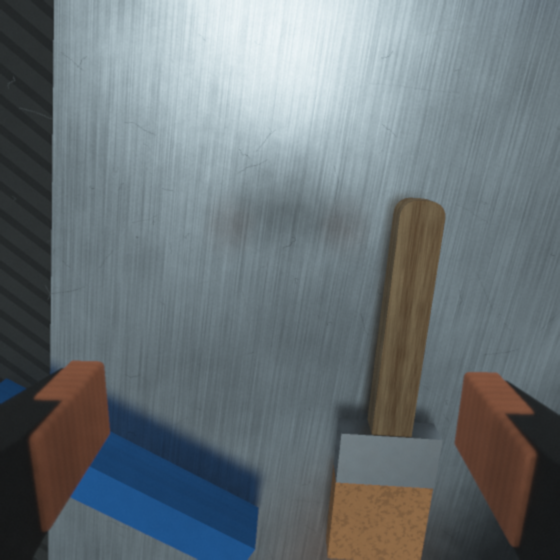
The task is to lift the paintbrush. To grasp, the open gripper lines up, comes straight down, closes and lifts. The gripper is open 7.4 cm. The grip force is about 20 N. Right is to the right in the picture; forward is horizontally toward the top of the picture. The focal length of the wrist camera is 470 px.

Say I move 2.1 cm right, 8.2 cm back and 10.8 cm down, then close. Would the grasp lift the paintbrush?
No.

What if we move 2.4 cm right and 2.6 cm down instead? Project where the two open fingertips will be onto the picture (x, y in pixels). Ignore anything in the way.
(234, 349) and (516, 357)

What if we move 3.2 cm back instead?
(120, 522) and (442, 533)

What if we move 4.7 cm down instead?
(164, 320) and (405, 327)

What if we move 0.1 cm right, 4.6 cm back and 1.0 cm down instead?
(141, 539) and (428, 548)

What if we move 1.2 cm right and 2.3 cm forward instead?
(154, 293) and (530, 303)

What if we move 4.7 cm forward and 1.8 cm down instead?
(117, 165) and (451, 173)

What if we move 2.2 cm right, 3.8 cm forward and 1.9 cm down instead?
(216, 210) and (542, 218)
